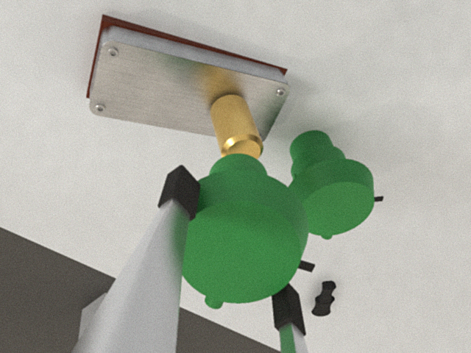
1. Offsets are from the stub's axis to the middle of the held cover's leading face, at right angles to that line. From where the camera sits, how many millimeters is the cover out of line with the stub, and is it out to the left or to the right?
6.1 mm, to the left
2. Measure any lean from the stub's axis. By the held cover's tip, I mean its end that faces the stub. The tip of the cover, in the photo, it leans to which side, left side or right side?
right
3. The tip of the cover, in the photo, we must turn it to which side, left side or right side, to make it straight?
left
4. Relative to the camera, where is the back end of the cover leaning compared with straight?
Toward the camera
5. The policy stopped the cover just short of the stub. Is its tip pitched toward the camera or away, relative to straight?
Its tip is pitched away from the camera.
